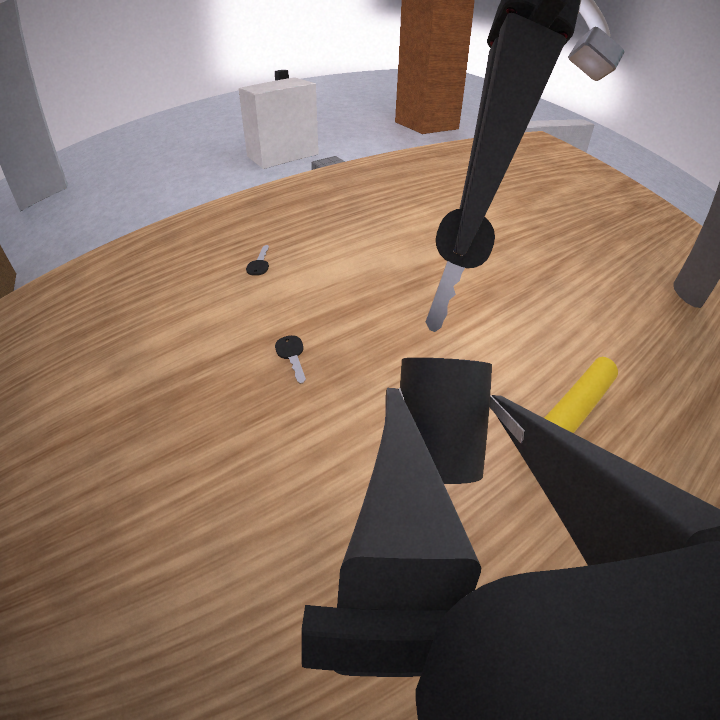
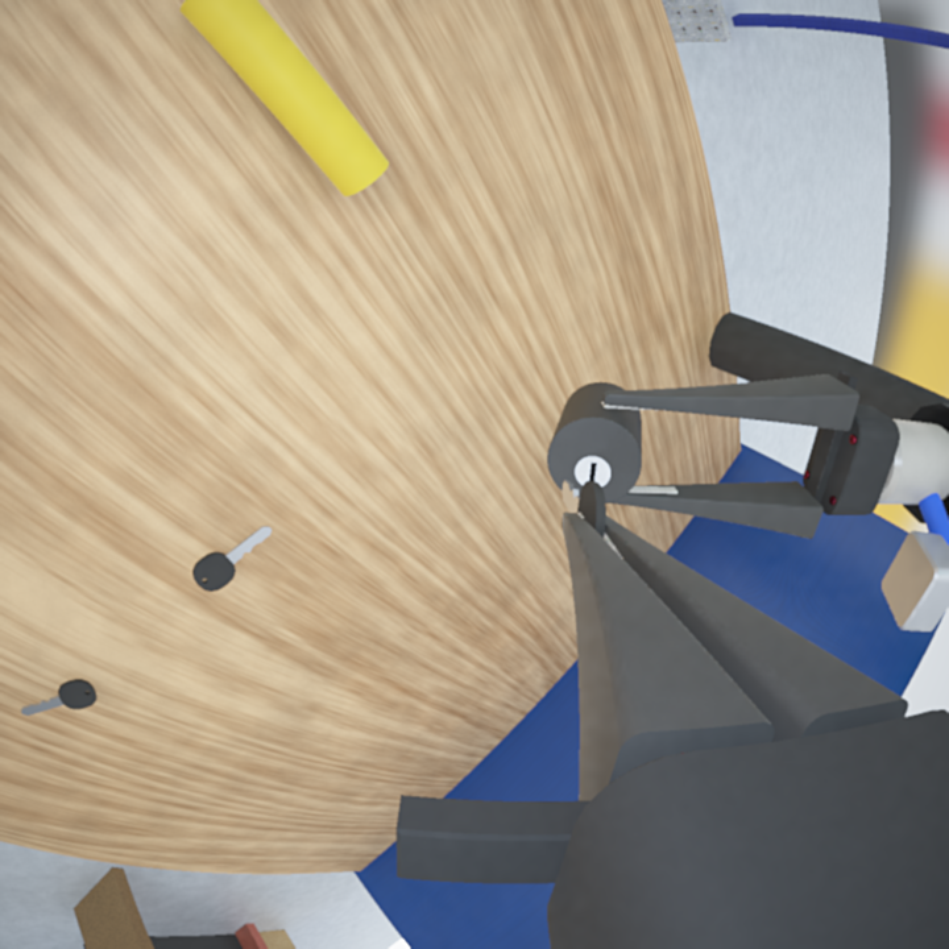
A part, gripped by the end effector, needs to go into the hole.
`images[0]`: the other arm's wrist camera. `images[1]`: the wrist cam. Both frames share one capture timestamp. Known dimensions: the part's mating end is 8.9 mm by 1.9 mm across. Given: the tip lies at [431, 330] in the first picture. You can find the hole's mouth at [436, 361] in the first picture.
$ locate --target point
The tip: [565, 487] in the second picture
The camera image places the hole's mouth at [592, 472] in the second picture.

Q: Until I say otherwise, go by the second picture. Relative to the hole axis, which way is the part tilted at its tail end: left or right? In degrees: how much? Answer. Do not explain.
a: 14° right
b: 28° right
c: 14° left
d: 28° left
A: a
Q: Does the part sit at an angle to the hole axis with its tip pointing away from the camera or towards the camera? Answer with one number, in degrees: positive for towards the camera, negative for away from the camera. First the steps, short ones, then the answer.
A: Tip at [565, 487]
30 mm back along its center line: [579, 509]
If it were straight, that would be at [553, 527]
The difference has a component of 20.2 px towards the camera
At about 2.44 px/mm, that's 20.2 / 2.44 = 8.3 mm
Its tail end leans asin(8.3 / 30) = 16° that way, so its tip points away from the camera
Answer: -16
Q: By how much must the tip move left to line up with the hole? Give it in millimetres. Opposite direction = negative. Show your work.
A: Tip at [565, 487], hole at [592, 472]
Gap along the axis ≈ 14.4 mm
Pushed straight in, it lands at [569, 471]
Its miss has a component of 23.0 px left
Scale that way ≈ 2.37 px/mm
Offset = 23.0 / 2.37 = 9.7 mm
Answer: -9.7
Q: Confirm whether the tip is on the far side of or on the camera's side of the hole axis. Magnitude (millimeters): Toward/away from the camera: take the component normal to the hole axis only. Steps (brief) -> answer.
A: The second picture: tip at [565, 487], hole at [592, 472]
The first picture: tip at [431, 330], hole at [436, 361]
Let g be the gap along the axis, d the offset away from the second picture's camera, and s the offset to the right in the second picture
s ≈ -9.7 mm
In the second picture it looks 7.7 mm out along the axis: 0.45 g + 0.89 d + 0.04 s = 7.7
In the first picture it looks 13.8 mm out along the axis: 1.0 g + 0.01 d + 0.07 s = 13.8
Solving: g = 14.5 mm, d = 1.8 mm
Answer: far side, 1.8 mm
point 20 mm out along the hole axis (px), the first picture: [439, 315]
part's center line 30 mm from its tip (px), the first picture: [454, 270]
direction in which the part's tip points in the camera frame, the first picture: [-0.33, 0.92, 0.21]
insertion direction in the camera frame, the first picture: [-0.07, 1.00, -0.06]
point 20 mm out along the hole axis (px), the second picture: [588, 495]
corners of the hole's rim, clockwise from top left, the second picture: [591, 462], [597, 462], [594, 483], [588, 482]
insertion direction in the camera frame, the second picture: [0.28, -0.45, 0.85]
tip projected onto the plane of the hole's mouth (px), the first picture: [430, 362]
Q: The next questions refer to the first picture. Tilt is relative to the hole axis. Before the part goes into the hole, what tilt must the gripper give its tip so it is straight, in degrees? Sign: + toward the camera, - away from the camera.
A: +13°
